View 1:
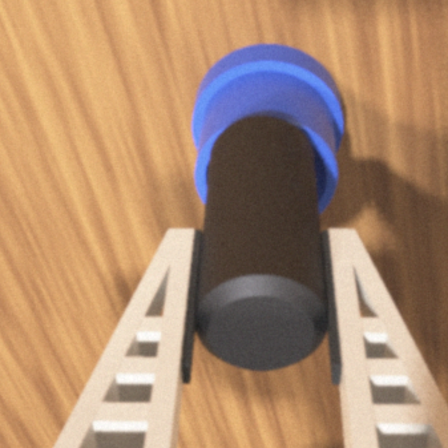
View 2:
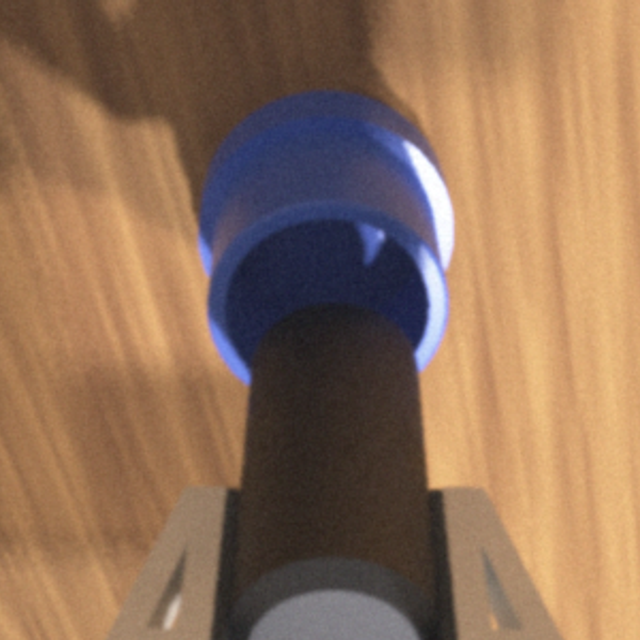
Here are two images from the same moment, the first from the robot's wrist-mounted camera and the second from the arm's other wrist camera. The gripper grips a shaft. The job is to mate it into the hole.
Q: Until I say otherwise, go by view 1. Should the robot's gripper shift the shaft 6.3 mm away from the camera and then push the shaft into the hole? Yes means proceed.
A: Yes. It's already straight, so go ahead.
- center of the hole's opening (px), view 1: [265, 179]
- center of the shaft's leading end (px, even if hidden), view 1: [261, 155]
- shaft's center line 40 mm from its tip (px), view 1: [261, 303]
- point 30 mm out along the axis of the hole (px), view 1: [262, 285]
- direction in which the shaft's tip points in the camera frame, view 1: [0.02, -0.63, 0.77]
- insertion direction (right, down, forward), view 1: [0.04, -0.64, 0.77]
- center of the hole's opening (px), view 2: [327, 312]
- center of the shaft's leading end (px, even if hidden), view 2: [334, 366]
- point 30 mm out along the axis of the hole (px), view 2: [331, 474]
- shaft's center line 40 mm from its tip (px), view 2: [333, 604]
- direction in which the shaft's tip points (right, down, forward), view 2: [0.02, -0.63, 0.77]
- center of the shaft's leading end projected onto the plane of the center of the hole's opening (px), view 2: [334, 360]
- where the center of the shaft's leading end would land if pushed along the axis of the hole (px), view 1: [261, 151]
